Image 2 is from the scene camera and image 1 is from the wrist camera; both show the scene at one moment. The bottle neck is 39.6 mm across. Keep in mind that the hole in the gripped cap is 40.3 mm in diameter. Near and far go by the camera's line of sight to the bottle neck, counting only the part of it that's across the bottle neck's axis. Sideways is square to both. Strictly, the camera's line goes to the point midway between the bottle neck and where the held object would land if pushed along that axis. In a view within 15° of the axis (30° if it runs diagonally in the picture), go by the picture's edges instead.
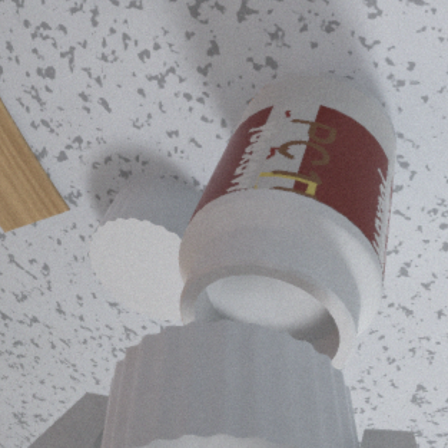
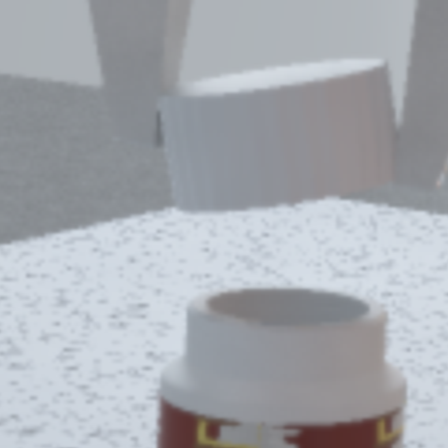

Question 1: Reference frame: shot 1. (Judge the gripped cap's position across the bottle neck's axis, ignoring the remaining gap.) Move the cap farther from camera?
Yes

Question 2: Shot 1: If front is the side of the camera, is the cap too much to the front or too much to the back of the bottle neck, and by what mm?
Too much to the front, 5.5 mm.

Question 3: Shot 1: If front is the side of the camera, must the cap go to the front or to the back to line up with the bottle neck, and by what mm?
To the back, 5.5 mm.

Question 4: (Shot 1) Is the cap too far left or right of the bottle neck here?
left

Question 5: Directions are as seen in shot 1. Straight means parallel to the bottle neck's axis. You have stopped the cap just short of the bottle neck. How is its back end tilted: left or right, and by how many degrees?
Right, 10.8°

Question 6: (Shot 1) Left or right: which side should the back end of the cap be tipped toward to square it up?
Left

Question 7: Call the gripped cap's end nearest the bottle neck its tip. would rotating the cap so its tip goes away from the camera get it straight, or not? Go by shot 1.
no
